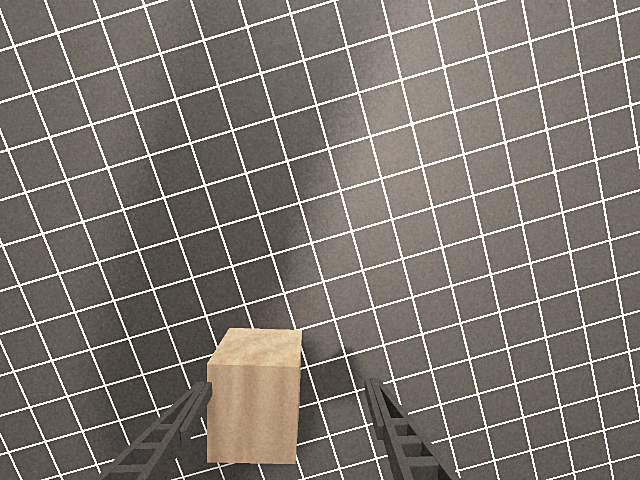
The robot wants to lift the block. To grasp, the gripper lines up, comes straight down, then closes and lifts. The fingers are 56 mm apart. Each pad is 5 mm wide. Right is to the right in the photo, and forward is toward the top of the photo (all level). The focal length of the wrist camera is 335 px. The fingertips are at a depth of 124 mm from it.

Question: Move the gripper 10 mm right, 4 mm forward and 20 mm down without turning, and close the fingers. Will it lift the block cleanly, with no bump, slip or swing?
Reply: No.
